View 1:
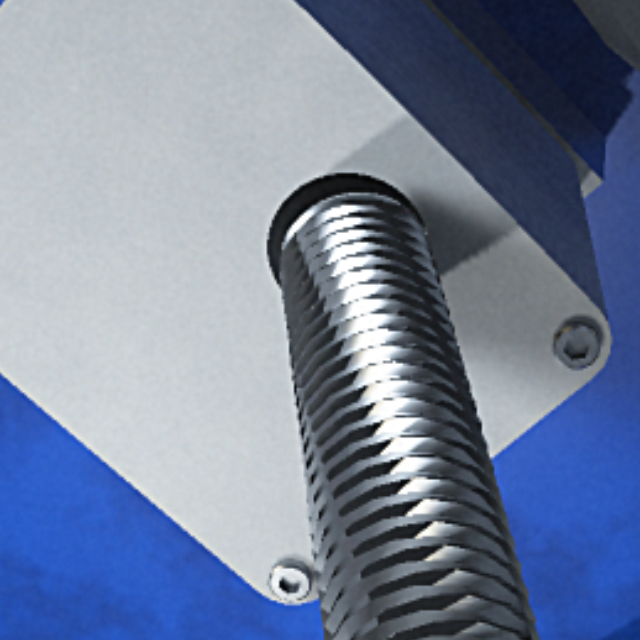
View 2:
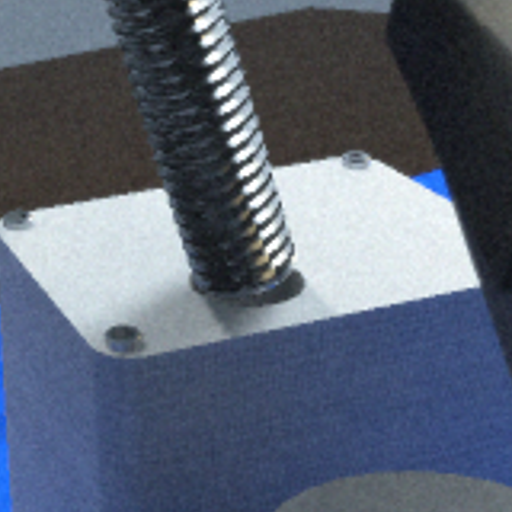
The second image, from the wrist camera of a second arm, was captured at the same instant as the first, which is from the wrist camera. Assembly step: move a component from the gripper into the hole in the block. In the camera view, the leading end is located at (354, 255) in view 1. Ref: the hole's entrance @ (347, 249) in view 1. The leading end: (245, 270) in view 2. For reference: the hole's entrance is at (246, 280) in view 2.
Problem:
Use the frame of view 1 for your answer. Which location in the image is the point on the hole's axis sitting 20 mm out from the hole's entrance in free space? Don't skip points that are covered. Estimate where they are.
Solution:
(333, 304)
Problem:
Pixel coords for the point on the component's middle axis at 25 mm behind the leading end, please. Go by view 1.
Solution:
(376, 365)
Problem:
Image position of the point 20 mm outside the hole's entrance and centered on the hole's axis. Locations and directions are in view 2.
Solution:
(245, 179)
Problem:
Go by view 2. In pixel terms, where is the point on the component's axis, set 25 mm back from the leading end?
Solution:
(209, 151)
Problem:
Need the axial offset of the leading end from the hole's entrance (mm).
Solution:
3
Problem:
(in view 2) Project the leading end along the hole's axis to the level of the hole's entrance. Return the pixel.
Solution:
(245, 283)
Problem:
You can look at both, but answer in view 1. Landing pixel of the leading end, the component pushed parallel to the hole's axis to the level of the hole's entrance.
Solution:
(356, 248)
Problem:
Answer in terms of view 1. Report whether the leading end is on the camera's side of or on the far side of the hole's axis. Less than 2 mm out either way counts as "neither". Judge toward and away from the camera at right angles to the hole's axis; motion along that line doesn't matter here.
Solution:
neither
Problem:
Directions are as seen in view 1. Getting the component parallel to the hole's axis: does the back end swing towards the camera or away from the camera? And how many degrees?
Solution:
9° towards
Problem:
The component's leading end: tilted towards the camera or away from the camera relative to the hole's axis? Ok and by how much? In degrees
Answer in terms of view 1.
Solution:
9° towards
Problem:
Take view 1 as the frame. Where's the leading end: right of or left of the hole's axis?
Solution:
Right
